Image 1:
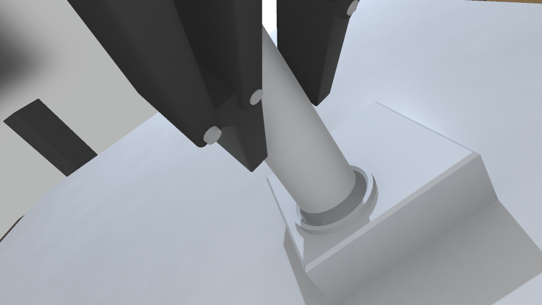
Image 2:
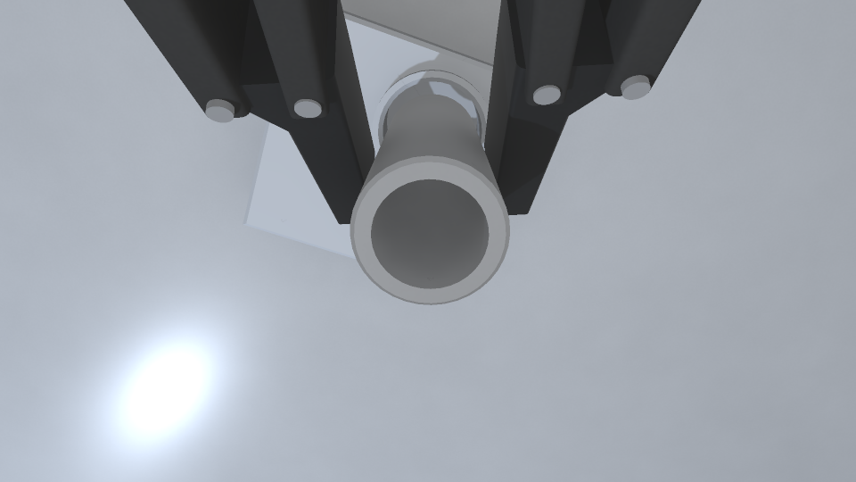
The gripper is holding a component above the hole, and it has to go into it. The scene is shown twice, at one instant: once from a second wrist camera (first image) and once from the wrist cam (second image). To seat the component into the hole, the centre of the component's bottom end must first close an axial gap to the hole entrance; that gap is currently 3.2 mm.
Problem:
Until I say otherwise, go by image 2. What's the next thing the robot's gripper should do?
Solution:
It's lined up and straight, so push it straight in.
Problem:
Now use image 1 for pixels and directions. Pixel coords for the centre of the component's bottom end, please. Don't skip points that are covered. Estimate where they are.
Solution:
(325, 188)
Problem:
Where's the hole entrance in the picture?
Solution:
(330, 193)
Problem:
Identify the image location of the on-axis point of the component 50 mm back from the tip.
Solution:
(268, 105)
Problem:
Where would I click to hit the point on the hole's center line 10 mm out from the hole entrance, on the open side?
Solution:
(320, 179)
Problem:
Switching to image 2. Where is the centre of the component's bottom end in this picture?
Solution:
(432, 139)
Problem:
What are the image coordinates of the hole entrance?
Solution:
(432, 133)
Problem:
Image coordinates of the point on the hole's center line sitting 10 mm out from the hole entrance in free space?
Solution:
(432, 139)
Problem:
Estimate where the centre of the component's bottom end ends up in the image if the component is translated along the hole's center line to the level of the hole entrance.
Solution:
(432, 137)
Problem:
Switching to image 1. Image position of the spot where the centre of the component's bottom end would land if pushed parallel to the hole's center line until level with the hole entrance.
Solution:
(328, 192)
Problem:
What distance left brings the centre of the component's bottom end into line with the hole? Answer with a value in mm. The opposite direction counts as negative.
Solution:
-0.3
